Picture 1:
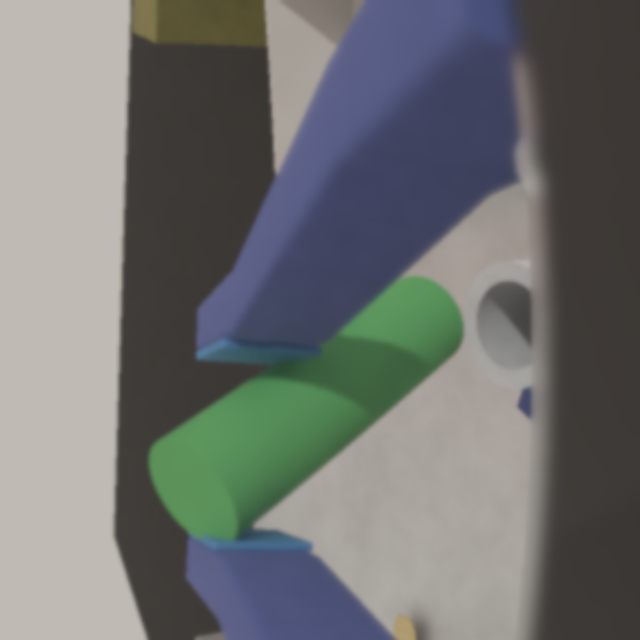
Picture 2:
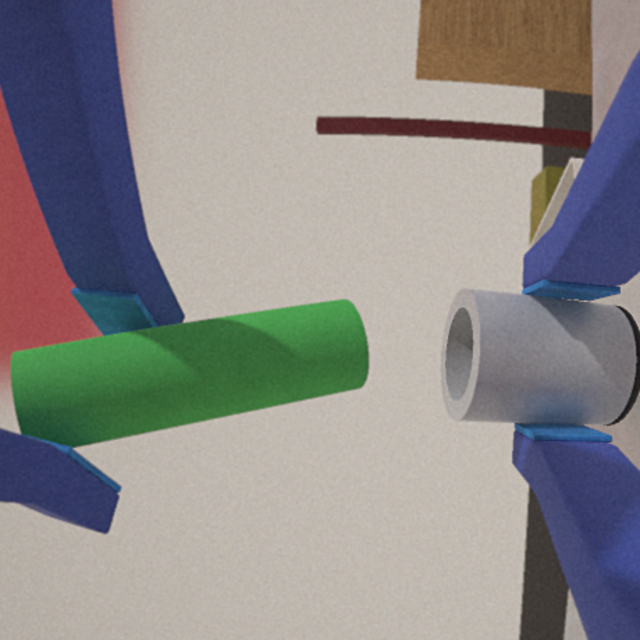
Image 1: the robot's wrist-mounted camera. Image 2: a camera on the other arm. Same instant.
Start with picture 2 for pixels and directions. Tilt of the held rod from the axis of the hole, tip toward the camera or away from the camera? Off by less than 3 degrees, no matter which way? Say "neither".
away

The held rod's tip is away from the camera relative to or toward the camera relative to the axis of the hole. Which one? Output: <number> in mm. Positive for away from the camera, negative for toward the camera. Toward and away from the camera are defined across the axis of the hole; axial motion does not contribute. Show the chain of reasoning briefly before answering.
Picture 2: tip at (350, 344), hole at (458, 354)
Picture 1: tip at (424, 319), hole at (509, 325)
Let g be the gap along the axis, d the offset away from picture 2's camera, and s the offset downward in picture 2
s ≈ -0.4 mm
In picture 2 it looks 24.6 mm out along the axis: 0.96 g + 0.29 d = 24.6
In picture 1 it looks 18.9 mm out along the axis: 0.61 g + 0.69 d + 0.39 s = 18.9
Solving: g = 23.6 mm, d = 6.8 mm
=> 6.8

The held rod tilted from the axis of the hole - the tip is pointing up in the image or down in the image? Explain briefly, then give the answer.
Tip at (350, 344)
50 mm back along its center line: (128, 384)
If it were straight, that would be at (132, 327)
The difference has a component of 54.2 px down in the image
At about 4.77 px/mm, that's 54.2 / 4.77 = 11.4 mm
Its back end leans asin(11.4 / 50) = 13° that way, so its tip points up in the image
=> up

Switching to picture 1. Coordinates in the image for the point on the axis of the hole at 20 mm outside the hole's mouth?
(455, 332)

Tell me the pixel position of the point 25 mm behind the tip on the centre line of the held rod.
(360, 367)

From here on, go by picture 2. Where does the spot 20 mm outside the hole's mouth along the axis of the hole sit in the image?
(369, 347)

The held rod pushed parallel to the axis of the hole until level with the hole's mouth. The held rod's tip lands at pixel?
(450, 351)

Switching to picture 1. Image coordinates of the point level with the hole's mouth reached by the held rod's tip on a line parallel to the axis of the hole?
(489, 312)

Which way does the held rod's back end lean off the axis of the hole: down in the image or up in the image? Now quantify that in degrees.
19 degrees down
